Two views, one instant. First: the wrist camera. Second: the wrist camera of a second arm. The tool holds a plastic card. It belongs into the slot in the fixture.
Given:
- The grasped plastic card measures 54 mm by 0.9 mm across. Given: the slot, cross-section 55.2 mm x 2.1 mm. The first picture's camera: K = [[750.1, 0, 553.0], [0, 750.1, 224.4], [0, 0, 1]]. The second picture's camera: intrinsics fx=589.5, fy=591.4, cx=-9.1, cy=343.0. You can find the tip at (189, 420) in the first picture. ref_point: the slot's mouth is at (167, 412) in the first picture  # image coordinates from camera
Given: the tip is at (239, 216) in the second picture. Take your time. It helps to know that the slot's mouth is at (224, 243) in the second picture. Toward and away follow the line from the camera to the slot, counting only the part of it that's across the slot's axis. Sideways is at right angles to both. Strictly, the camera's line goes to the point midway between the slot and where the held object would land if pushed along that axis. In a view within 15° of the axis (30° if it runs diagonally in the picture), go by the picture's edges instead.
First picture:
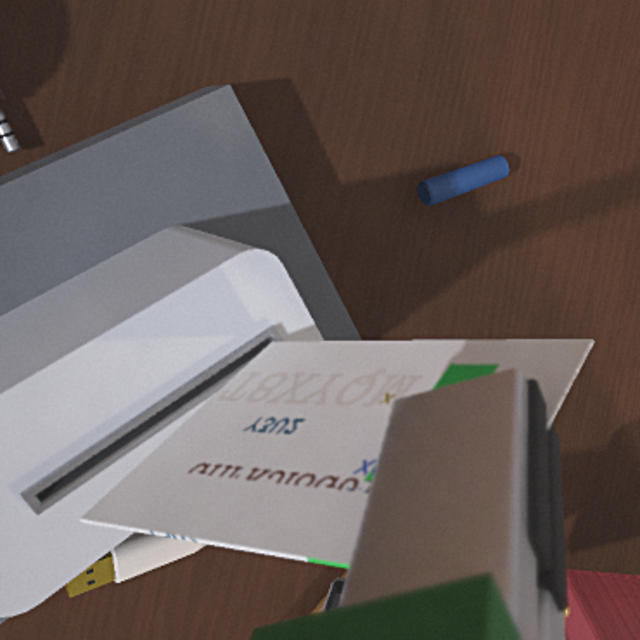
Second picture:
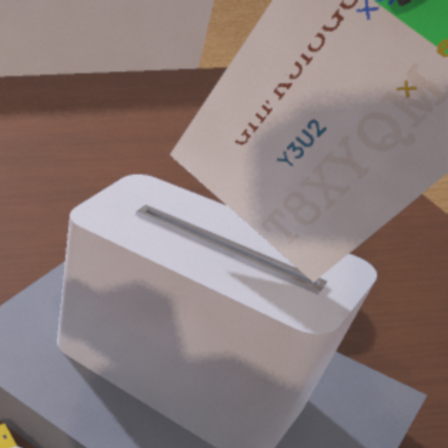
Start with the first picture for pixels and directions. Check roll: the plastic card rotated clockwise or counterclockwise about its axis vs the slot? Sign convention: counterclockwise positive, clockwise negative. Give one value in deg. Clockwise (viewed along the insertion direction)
-1
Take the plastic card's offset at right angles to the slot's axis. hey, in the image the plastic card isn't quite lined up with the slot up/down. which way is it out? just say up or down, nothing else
up
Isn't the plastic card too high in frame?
Yes
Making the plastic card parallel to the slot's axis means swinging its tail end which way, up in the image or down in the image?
down
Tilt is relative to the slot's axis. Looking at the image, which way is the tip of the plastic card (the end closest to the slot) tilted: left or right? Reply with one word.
left
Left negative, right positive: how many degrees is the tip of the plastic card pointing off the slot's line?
-20°
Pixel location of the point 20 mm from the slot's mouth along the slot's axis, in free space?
(198, 439)
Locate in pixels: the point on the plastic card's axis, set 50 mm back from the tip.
(369, 431)
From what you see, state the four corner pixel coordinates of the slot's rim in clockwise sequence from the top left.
(37, 495), (271, 336), (275, 343), (43, 502)
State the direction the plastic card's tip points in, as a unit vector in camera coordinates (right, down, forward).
[-0.89, 0.08, 0.46]
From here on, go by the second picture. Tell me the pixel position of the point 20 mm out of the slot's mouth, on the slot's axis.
(244, 182)
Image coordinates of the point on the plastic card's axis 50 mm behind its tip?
(380, 59)
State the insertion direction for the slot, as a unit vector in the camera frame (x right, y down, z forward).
[0.00, 0.72, 0.69]
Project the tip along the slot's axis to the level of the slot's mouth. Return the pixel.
(229, 245)
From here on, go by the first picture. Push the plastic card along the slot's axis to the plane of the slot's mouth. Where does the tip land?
(173, 407)
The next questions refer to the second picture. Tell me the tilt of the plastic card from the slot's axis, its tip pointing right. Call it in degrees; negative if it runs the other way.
-20
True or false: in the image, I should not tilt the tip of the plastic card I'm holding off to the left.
True
